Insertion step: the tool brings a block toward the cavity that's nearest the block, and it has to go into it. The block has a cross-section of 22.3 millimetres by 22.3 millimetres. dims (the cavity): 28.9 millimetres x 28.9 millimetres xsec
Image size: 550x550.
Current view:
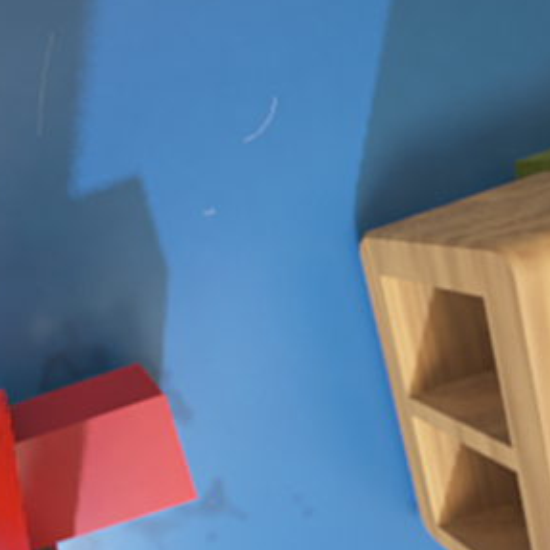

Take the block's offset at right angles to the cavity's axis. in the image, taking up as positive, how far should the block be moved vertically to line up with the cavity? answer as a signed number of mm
-3.2 mm
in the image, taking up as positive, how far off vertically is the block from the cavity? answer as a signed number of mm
+3.2 mm
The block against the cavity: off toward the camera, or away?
away
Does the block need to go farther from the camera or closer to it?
Closer to the camera, by 2.4 mm.
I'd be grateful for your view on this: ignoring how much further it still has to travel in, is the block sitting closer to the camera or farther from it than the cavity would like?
farther
